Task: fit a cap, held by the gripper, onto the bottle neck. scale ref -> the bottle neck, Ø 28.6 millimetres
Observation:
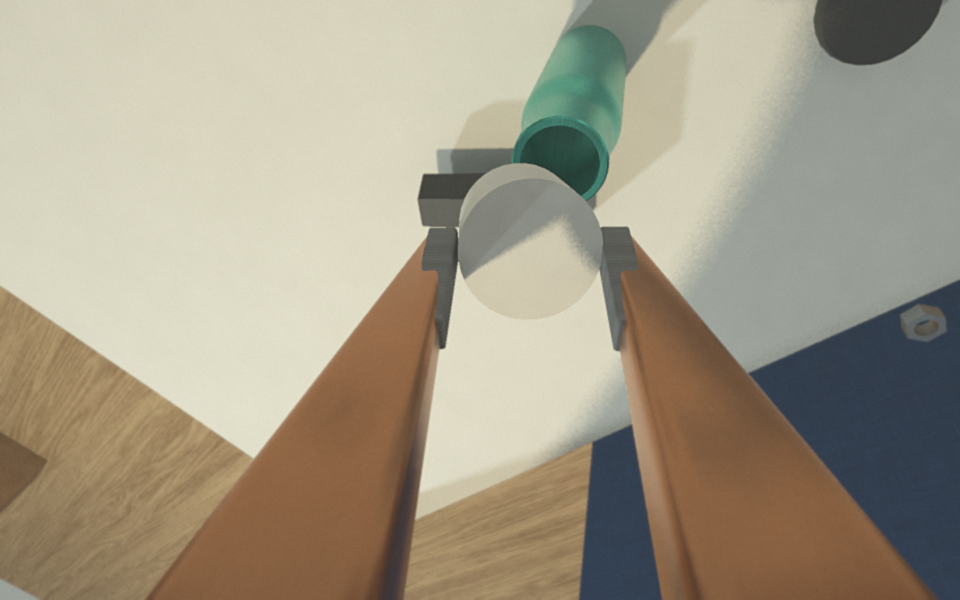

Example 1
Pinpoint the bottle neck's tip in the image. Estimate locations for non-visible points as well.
(559, 164)
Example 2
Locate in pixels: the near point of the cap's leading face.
(532, 164)
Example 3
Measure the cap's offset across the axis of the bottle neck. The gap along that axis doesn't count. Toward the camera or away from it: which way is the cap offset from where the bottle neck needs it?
Away
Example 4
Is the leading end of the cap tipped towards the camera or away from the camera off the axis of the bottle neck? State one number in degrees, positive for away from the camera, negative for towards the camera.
21
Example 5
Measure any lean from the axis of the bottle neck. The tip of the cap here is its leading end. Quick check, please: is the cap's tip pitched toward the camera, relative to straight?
No
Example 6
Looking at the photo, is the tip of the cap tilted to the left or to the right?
To the left.
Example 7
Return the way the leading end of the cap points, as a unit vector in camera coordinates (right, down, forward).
[-0.02, -0.34, 0.94]
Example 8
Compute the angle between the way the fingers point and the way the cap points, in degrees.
21 degrees
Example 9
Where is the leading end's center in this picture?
(518, 223)
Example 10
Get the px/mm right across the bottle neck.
3.4
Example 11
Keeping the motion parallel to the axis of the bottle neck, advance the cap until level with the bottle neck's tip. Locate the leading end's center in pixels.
(528, 194)
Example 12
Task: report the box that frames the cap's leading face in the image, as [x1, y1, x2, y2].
[459, 163, 576, 279]
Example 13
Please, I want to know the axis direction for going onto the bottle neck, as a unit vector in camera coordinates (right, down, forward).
[0.23, -0.59, 0.78]
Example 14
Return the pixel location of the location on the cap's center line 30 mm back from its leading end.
(529, 250)
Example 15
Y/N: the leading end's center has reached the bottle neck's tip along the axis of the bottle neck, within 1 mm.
No
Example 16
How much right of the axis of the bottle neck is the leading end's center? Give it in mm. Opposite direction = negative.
-6
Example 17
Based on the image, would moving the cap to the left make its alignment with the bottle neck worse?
Yes
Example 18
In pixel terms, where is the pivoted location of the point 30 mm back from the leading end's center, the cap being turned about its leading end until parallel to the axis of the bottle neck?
(496, 283)
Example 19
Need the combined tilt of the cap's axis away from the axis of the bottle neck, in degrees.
23 degrees
